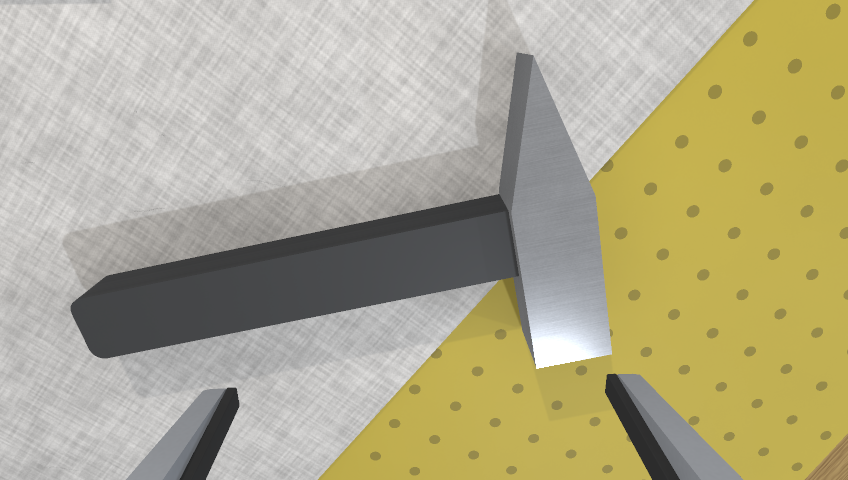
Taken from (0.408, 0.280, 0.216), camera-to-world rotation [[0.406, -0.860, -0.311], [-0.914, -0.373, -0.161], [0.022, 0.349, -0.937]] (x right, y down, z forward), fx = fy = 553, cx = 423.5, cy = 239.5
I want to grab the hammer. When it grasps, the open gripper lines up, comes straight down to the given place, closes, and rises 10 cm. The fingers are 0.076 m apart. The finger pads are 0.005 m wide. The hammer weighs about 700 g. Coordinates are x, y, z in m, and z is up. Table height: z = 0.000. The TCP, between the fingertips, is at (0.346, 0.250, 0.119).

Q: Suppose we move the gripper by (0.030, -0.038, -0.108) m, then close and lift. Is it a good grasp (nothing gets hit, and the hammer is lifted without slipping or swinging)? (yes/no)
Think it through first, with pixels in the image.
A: Open fingertips: (439, 196) and (636, 189)
Their height above the table: 0.011 m
Way in: clear.
The fingers overlap it by 0.019 m from their tips.
Width at the pads: 0.029 m
Once gripped, the pads press on it about 10° from head-on.
Weight: about 700 g
Center of mass: (527, 242), 0.020 m horizontally from the middle of where it's gripped
The pads can hold that.
Answer: yes

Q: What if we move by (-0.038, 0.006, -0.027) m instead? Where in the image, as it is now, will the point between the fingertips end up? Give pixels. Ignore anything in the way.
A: (343, 428)

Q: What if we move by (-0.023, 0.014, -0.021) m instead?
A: (334, 391)
